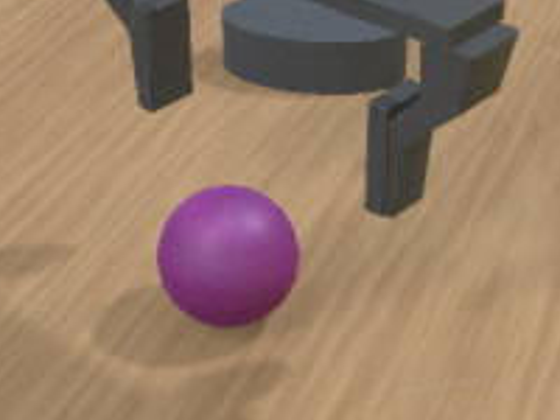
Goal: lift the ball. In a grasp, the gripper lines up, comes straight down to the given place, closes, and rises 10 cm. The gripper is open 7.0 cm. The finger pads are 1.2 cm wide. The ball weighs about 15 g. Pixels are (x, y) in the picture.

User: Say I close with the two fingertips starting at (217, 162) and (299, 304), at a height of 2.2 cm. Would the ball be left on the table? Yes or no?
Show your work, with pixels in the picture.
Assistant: Way in: clear.
The fingers overlap it by 1.4 cm from their tips.
Width at the pads: 3.4 cm
Once gripped, the pads press on it about 15° from head-on.
Weight: about 15 g
Center of mass: (228, 256), 0.9 cm horizontally from the middle of where it's gripped
The pads can hold that.
Answer: No
